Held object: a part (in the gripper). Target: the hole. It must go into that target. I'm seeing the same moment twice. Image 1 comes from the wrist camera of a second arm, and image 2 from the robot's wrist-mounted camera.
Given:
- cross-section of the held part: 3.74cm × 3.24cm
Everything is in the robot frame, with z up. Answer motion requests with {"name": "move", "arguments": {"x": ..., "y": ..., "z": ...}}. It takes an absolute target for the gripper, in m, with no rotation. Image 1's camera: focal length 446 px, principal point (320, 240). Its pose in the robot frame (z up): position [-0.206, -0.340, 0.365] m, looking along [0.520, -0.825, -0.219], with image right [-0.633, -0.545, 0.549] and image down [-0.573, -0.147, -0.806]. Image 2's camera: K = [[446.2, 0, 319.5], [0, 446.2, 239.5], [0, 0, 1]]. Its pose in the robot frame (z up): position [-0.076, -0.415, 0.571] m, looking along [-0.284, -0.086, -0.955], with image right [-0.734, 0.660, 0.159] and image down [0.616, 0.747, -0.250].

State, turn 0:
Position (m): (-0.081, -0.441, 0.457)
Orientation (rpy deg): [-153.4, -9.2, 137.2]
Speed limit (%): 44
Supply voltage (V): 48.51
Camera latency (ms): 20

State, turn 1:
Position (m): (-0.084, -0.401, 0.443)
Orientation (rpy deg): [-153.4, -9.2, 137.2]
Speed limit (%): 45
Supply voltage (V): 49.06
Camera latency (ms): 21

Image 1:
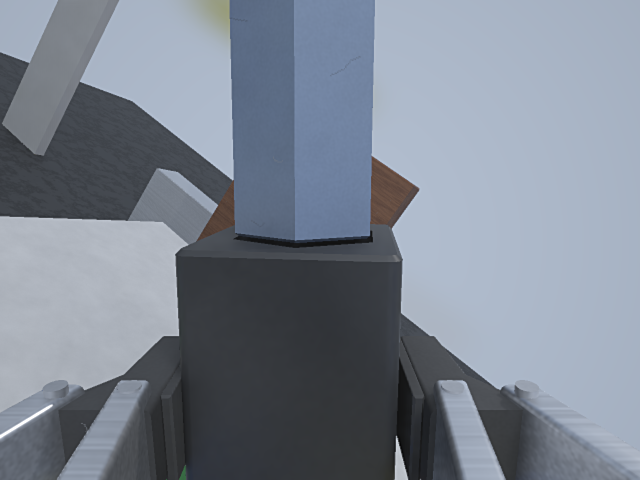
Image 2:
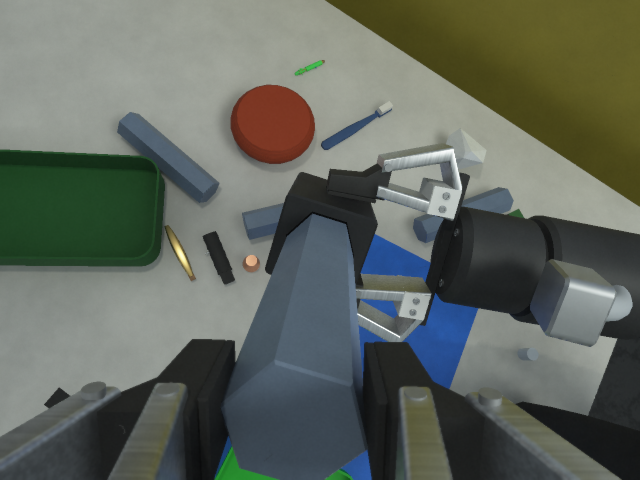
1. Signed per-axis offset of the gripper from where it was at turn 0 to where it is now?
(-0.003, 0.040, -0.014)

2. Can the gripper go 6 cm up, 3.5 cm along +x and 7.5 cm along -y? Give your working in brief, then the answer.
Now at (-0.084, -0.401, 0.443)
Move by (0.035, -0.075, 0.060)
x: -0.084 + 0.035 = -0.049
y: -0.401 - 0.075 = -0.476
z: 0.443 + 0.060 = 0.503
Answer: {"name": "move", "arguments": {"x": -0.049, "y": -0.476, "z": 0.503}}
